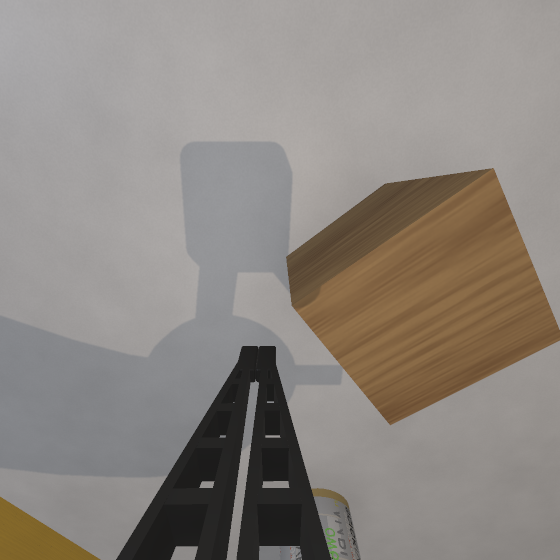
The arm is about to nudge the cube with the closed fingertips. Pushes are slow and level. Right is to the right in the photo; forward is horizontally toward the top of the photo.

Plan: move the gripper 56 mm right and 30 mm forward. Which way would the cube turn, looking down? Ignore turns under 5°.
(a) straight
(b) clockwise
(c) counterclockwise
c

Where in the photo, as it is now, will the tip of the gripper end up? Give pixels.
(385, 293)

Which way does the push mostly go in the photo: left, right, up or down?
right

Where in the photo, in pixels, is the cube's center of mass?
(387, 286)

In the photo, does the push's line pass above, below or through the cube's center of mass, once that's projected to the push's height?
Below it

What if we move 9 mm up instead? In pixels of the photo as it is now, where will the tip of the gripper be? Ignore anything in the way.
(257, 363)

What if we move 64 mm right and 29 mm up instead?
(429, 402)
